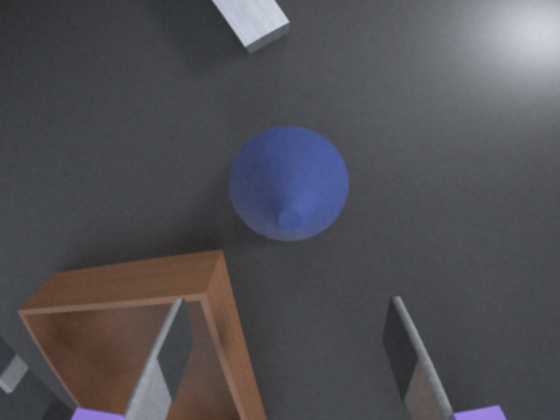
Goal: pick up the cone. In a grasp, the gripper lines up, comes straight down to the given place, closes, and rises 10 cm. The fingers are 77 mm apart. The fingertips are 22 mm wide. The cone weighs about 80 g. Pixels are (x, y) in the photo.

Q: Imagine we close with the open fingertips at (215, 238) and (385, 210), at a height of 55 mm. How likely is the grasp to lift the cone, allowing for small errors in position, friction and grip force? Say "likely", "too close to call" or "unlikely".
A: too close to call
